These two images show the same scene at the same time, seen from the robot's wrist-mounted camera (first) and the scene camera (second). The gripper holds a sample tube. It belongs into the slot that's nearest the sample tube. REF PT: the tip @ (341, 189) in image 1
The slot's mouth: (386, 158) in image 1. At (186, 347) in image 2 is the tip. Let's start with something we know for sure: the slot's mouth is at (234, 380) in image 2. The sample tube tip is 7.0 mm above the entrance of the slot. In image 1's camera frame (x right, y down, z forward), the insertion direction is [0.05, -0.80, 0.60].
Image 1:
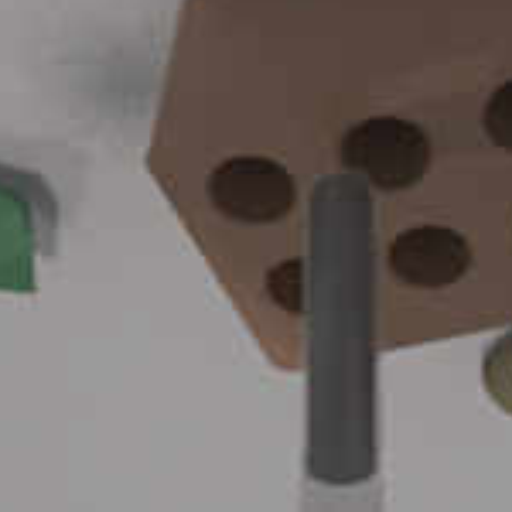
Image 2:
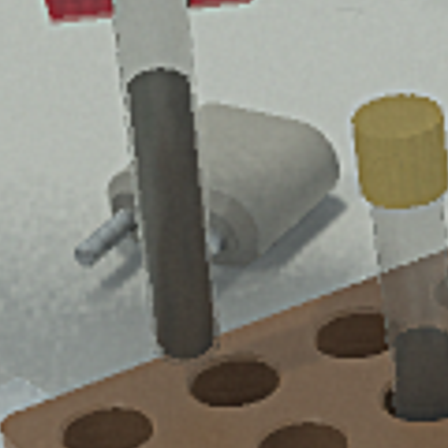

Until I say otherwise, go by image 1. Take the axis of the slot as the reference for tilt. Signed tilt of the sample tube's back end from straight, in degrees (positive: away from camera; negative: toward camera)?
+7°

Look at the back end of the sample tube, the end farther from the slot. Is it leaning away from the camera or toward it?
Away
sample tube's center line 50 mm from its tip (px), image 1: (341, 504)
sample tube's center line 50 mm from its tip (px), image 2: (155, 55)
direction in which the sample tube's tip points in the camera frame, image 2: [-0.01, 0.68, 0.73]
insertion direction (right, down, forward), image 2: [0.06, 0.75, 0.66]
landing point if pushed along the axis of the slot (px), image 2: (193, 387)
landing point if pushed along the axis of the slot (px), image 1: (343, 157)

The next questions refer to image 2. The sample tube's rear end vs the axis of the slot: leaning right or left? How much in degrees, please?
right, 3°

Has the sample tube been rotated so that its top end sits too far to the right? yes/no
yes

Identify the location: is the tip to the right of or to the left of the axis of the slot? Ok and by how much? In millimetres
left, 6.1 mm

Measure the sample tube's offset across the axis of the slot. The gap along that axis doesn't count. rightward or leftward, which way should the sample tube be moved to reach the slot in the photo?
rightward
